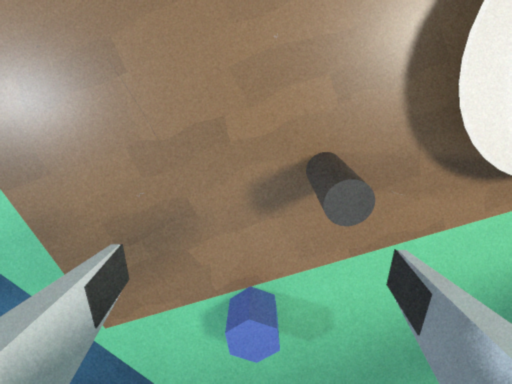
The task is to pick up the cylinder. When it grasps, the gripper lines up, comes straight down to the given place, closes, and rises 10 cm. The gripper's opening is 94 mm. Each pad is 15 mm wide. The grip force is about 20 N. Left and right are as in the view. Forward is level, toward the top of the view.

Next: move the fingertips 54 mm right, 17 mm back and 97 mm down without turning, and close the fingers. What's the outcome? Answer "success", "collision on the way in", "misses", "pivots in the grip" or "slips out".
success
